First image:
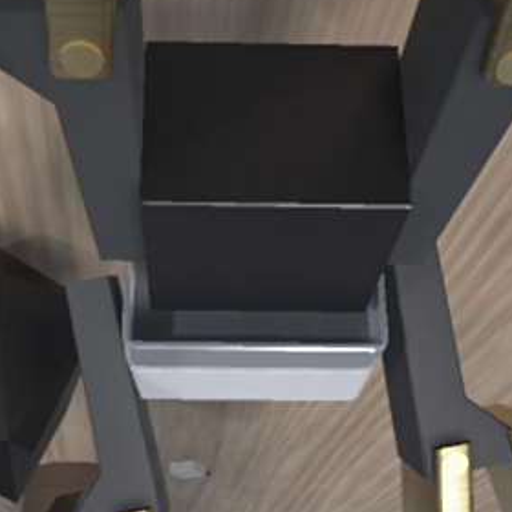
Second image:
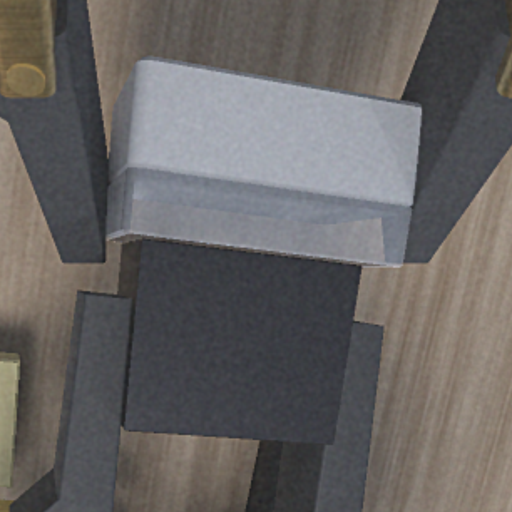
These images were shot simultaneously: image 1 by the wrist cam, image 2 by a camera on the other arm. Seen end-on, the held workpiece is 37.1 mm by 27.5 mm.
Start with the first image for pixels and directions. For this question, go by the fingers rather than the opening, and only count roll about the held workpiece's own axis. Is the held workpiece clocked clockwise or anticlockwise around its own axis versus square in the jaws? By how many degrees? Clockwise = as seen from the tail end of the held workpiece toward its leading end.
0.0 deg

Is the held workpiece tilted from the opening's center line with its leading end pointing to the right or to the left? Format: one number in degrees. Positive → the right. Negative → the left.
+0.1

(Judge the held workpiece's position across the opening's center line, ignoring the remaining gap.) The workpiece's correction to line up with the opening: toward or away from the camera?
Toward

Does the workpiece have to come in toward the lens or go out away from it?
in

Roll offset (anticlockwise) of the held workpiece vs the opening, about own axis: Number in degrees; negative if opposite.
0.0

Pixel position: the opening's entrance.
x=254, y=255

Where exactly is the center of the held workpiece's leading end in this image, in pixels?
x=256, y=242

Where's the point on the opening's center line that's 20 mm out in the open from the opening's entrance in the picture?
x=265, y=185

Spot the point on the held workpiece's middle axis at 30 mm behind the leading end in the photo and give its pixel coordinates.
x=273, y=124

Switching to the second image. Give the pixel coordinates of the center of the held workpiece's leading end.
x=233, y=253

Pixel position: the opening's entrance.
x=239, y=252

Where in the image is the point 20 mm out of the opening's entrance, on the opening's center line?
x=225, y=366

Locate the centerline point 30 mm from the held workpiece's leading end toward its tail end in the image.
x=213, y=418

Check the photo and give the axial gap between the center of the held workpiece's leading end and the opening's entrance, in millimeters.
0.2 mm

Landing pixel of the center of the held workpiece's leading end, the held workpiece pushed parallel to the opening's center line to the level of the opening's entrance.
x=233, y=252

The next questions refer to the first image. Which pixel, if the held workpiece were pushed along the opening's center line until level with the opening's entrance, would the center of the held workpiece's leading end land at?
x=256, y=242
